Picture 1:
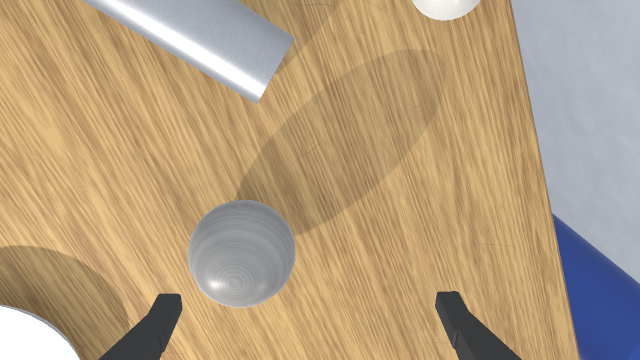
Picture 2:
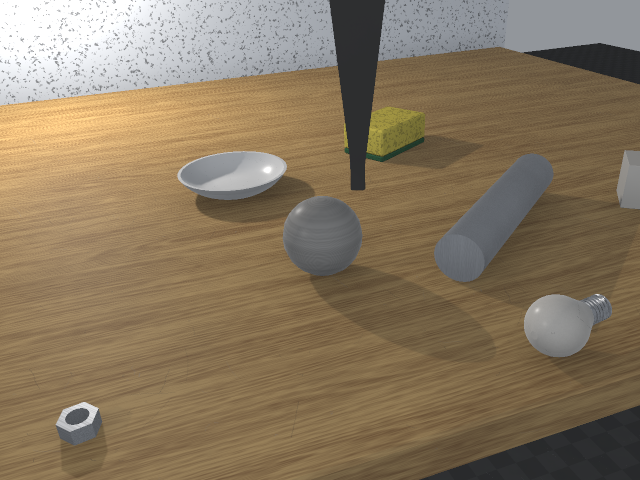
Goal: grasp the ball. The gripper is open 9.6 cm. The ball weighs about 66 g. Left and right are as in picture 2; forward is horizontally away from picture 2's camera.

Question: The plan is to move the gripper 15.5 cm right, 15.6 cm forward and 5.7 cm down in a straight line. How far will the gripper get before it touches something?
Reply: All the way
